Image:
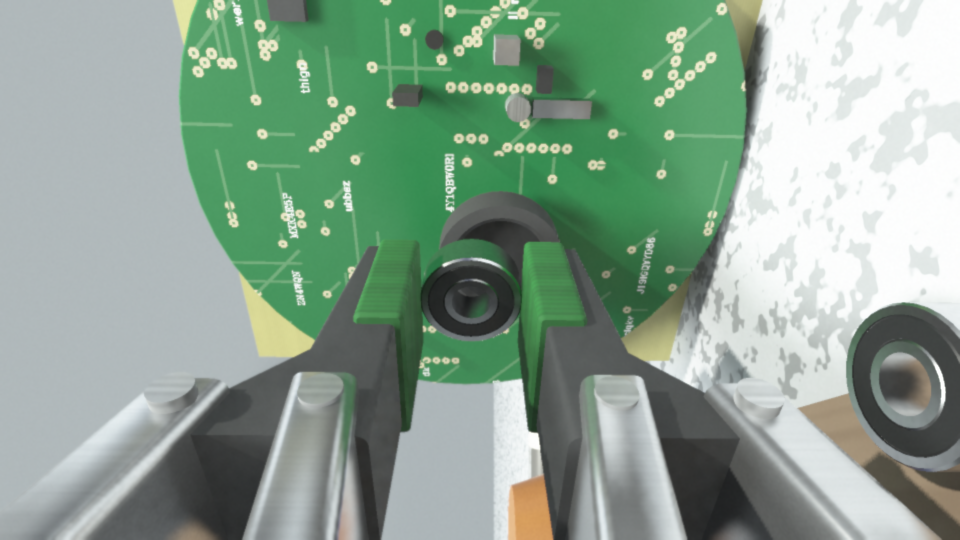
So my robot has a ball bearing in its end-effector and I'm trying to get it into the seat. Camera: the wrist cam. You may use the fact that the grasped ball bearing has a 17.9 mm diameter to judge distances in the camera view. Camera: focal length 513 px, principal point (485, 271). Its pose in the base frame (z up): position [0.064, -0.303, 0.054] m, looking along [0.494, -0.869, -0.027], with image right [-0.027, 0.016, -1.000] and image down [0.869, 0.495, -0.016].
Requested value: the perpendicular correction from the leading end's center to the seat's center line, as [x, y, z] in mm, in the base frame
[1.2, 0.0, -5.8]
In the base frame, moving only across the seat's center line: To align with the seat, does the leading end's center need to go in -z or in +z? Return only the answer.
-z
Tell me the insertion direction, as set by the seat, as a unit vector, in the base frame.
[0.00, -1.00, 0.00]
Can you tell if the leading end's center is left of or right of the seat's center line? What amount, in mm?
Left, 5.7 mm
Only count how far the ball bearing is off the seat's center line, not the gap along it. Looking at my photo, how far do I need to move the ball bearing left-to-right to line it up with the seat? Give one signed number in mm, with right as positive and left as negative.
+5.7 mm
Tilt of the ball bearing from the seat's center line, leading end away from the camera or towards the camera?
Towards
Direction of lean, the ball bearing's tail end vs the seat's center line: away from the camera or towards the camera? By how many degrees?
Away, 2°
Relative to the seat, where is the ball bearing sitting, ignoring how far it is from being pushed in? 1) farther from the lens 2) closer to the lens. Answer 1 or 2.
2
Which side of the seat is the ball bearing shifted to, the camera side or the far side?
The camera side, 1.5 mm.
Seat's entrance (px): (500, 264)
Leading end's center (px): (471, 281)
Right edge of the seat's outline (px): (545, 262)
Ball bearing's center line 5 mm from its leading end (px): (471, 296)
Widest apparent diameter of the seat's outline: 90 px
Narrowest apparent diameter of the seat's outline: 78 px
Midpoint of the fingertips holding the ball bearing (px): (471, 294)
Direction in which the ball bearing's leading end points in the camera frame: [-0.01, -0.53, 0.85]
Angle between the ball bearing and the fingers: 2°
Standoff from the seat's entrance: 9.0 mm
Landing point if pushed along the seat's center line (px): (472, 258)
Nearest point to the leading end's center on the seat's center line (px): (502, 287)
